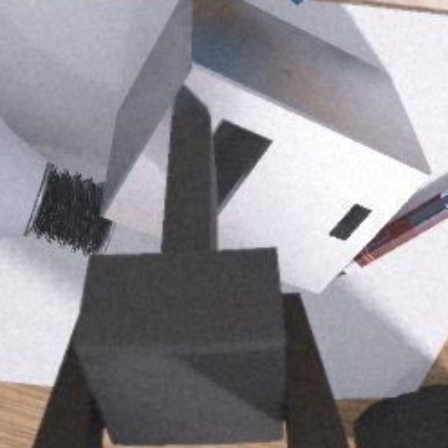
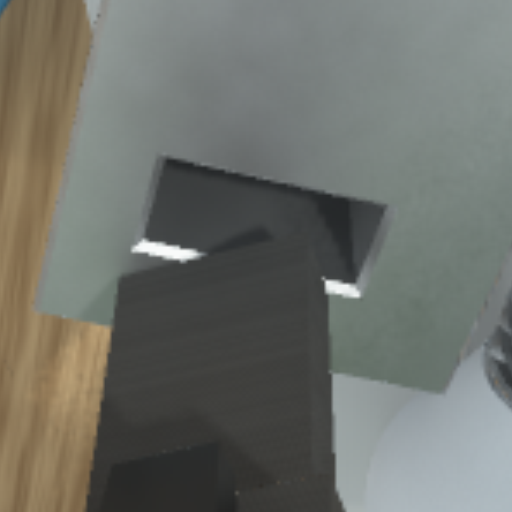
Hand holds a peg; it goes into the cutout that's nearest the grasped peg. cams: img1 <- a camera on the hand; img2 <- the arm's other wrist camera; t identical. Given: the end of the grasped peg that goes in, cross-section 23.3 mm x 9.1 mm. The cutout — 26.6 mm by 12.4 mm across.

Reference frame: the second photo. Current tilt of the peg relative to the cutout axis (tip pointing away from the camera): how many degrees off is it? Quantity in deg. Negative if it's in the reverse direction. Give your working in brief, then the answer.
If it were straight, the peg would be seen about 39° from end-on
It's seen about 40° from end-on
Its rear end leans 40 - 39 = 1° further from the camera, so its tip points nearer to the camera
Answer: -1

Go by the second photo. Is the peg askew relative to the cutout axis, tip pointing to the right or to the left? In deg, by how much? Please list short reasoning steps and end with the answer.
Tip at (223, 278)
20 mm back along its center line: (217, 396)
If it were straight, that would be at (218, 394)
The difference has a component of 0.6 px to the left
At about 9.2 px/mm, that's 0.6 / 9.2 = 0.1 mm
Its rear end leans asin(0.1 / 20) = 0° that way
Answer: 0 deg

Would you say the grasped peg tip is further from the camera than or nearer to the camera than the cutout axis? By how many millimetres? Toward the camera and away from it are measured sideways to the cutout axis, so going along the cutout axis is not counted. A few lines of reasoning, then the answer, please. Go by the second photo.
The second photo: tip at (223, 278), cutout at (263, 228)
The first photo: tip at (195, 151), cutout at (219, 170)
Let g be the gap along the axis, d the offset away from the second photo's camera, and s the offset to the right in the second photo
s ≈ -4.5 mm
In the second photo it looks 6.0 mm out along the axis: 0.6 g + 0.8 d + 0.02 s = 6.0
In the first photo it looks -4.9 mm out along the axis: 0.64 g - 0.23 d + 0.74 s = -4.9
Solving: g = 0.2 mm, d = 7.4 mm
Answer: further, 7.4 mm

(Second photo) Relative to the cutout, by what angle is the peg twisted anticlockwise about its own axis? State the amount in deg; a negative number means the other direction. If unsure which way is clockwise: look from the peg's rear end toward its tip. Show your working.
Across its tip, its midline runs from (139, 298) to (310, 257)
Matched to the cutout, that would run from (135, 259) to (310, 296)
So it's rolled about 32° anticlockwise
Answer: +32

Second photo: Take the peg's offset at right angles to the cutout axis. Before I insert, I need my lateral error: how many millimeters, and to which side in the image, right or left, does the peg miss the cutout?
4.5 mm, left

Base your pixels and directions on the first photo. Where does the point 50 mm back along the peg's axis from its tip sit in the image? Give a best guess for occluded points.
(190, 312)

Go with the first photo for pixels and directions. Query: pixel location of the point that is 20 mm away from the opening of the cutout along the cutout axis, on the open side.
(221, 226)

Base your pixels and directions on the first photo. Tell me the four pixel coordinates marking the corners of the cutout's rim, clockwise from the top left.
(223, 122), (268, 142), (216, 213), (174, 196)

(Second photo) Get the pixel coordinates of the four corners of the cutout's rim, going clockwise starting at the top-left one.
(164, 162), (387, 211), (355, 291), (141, 245)

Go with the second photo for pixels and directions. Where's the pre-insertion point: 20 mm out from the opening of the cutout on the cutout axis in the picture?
(262, 342)

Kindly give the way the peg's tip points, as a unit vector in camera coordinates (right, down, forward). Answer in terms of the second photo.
[0.01, -0.59, 0.80]

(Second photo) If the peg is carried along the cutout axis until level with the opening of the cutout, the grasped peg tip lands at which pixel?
(223, 276)

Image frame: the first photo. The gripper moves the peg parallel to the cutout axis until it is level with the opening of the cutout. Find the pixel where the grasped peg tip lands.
(195, 150)

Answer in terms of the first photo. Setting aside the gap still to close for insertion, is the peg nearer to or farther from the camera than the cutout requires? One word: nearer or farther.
nearer

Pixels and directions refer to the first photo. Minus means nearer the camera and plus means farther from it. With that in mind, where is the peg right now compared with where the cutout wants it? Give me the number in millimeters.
-6.4 mm

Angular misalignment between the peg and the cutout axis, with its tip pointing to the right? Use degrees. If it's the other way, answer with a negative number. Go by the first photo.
+1
